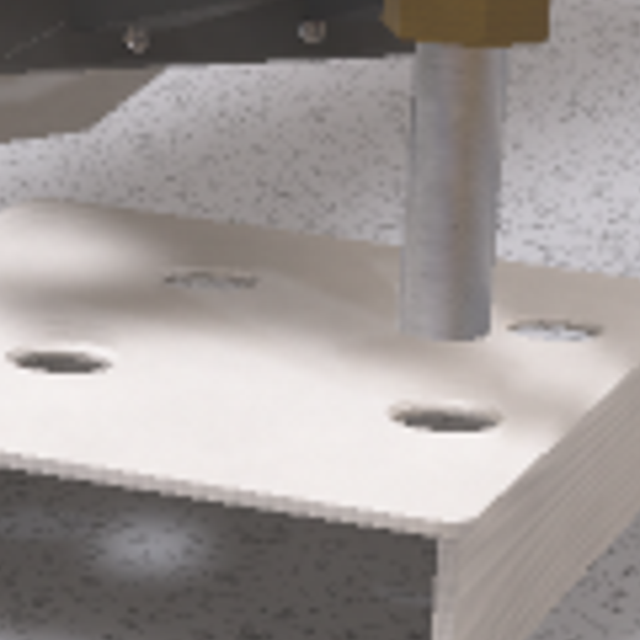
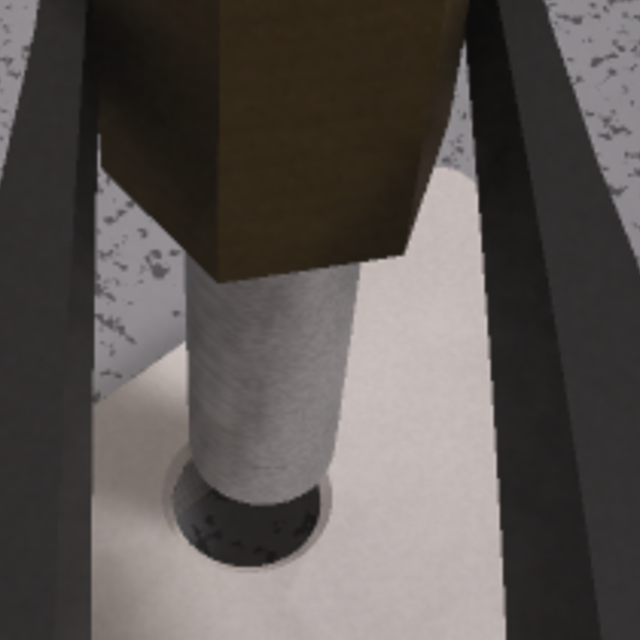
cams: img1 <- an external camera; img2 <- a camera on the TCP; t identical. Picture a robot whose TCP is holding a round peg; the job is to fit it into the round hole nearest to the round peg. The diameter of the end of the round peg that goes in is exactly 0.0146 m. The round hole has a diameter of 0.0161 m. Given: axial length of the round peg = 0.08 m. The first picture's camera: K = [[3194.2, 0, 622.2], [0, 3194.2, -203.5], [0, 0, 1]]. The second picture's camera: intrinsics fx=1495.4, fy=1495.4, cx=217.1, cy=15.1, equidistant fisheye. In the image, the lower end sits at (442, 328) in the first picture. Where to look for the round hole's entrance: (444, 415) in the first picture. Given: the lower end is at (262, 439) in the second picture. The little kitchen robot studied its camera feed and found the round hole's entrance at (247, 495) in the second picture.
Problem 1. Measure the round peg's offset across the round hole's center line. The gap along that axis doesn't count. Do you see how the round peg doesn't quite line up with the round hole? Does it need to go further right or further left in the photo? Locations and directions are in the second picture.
It needs to go further left.
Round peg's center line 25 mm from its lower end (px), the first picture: (454, 169)
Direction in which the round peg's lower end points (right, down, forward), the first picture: [-0.08, 0.99, 0.09]
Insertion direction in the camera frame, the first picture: [-0.08, 0.99, 0.09]
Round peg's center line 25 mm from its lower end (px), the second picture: (270, 303)
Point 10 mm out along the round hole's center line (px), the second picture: (249, 453)
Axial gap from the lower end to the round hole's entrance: 13.7 mm
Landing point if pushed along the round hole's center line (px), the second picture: (258, 498)
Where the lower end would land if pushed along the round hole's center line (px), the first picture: (436, 415)
